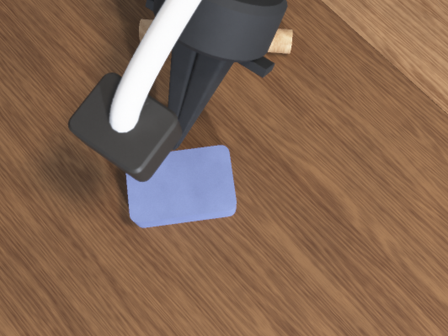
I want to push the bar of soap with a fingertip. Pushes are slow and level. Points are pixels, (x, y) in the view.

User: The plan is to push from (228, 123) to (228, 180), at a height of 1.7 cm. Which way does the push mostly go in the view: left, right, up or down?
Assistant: down

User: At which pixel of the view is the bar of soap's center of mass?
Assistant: (181, 186)

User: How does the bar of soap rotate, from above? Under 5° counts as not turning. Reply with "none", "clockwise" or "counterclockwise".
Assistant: clockwise
